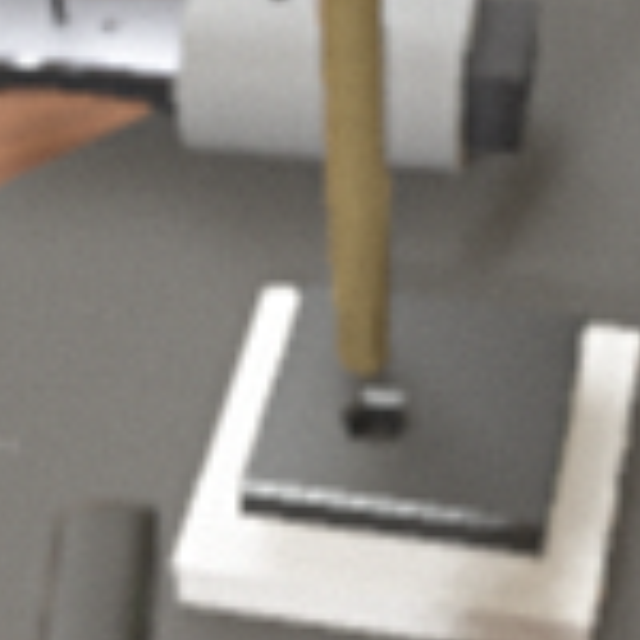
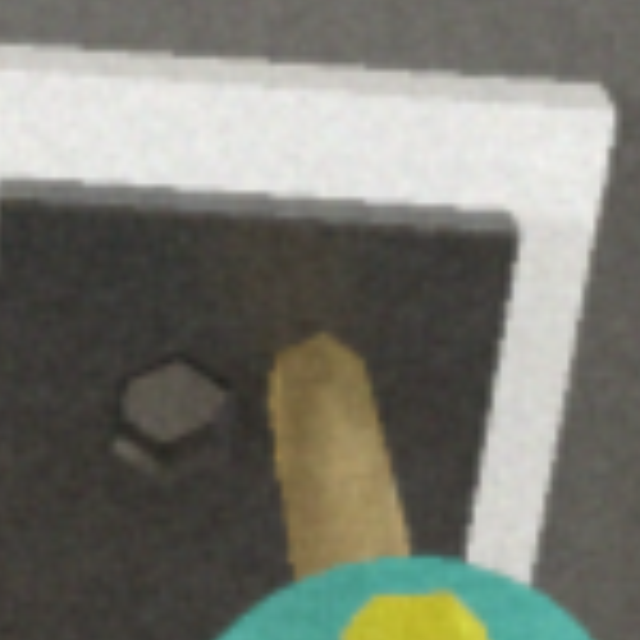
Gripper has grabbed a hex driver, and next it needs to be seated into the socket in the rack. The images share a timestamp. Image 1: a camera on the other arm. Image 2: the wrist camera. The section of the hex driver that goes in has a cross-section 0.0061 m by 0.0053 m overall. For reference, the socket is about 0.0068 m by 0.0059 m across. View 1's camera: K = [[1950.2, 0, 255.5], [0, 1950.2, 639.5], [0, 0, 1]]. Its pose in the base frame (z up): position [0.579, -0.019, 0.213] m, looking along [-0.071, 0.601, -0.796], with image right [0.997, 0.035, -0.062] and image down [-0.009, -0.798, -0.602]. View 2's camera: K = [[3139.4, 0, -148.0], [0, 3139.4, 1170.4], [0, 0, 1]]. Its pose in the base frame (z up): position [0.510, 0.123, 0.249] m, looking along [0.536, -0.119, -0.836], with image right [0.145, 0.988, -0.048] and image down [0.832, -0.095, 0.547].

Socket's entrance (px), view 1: (376,417)
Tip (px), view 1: (364,357)
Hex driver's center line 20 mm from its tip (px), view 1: (359,215)
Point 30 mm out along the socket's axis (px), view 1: (372,195)
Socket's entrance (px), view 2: (173,418)
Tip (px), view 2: (315,380)
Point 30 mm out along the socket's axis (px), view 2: (194,614)
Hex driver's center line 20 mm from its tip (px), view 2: (339,499)
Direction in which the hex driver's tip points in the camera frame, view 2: [0.06, -0.54, 0.84]
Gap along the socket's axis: 0.2 mm
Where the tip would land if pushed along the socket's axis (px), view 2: (315,379)
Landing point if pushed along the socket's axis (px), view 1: (364,358)
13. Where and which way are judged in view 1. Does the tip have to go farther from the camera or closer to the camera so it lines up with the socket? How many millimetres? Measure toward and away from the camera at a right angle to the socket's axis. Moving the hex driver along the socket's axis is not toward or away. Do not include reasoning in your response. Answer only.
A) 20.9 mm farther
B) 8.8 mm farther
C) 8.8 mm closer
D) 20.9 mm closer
C
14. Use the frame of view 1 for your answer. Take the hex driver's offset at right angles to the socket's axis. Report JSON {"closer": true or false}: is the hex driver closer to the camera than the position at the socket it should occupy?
{"closer": false}
